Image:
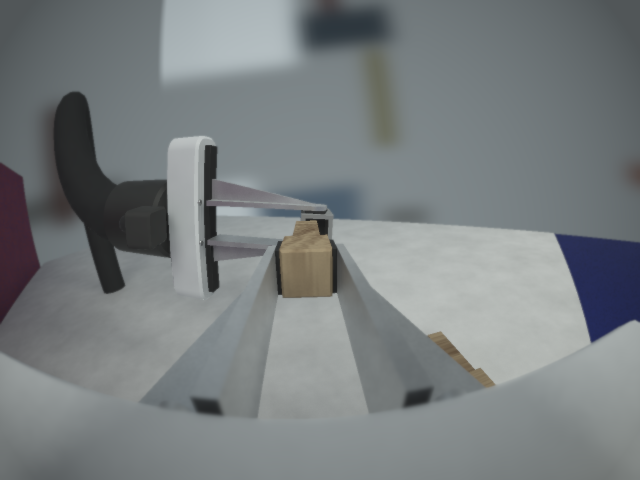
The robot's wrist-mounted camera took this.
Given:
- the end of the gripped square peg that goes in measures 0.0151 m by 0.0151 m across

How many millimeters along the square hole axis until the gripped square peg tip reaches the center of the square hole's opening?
Unclear when looking along the axis: roughly 0 to 4 mm. A look from the side would settle it.
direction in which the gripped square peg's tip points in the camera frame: [-0.05, -0.22, 0.97]
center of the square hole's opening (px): (316, 230)
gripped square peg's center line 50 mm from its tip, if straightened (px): (307, 248)
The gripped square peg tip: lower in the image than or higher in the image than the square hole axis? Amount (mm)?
lower, 0.3 mm
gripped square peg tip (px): (306, 230)
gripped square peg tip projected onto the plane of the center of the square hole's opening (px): (306, 230)
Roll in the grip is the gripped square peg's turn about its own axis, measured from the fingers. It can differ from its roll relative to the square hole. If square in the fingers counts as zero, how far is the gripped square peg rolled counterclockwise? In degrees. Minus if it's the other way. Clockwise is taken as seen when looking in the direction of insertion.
0
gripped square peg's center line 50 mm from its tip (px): (306, 247)
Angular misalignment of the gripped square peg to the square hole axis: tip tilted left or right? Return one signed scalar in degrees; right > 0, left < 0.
1
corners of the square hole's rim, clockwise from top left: (305, 218), (328, 219), (327, 242), (304, 241)
